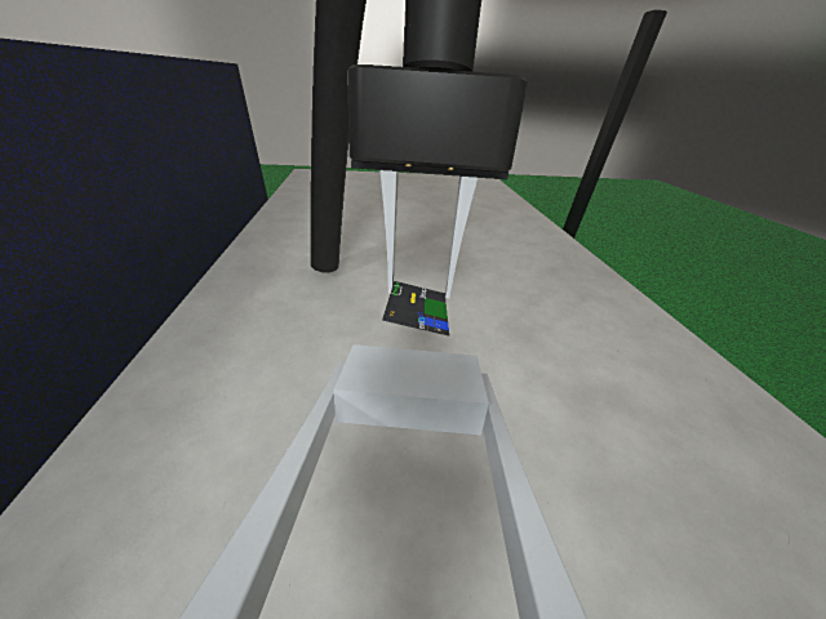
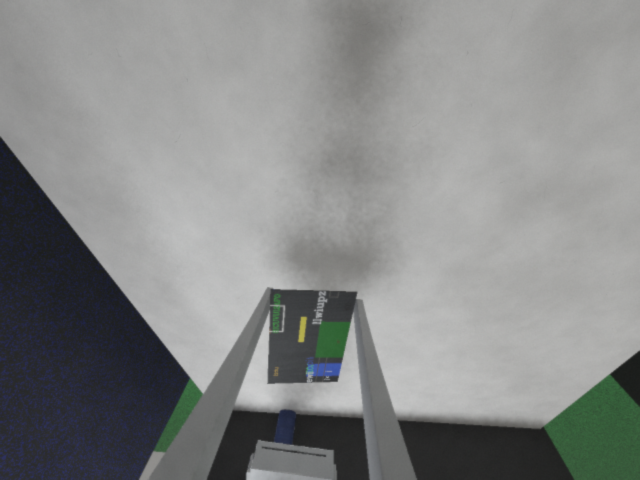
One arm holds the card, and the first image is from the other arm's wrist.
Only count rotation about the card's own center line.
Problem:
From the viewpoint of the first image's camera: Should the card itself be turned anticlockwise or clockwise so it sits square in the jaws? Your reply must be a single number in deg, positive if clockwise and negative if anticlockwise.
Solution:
-10
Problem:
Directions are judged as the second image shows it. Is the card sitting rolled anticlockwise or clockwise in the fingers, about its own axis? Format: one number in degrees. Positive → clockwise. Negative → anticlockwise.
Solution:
-10
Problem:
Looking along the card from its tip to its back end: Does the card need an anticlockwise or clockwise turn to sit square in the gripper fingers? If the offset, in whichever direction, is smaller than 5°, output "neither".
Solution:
anticlockwise
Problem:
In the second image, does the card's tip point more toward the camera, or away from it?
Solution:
away
